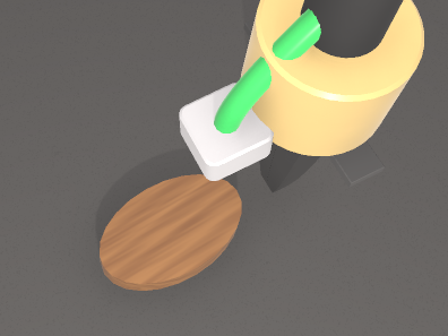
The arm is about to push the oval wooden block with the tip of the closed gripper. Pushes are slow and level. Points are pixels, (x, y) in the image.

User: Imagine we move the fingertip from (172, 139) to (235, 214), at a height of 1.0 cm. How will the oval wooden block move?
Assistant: It slides, and turns clockwise by about 35° (seen from above).
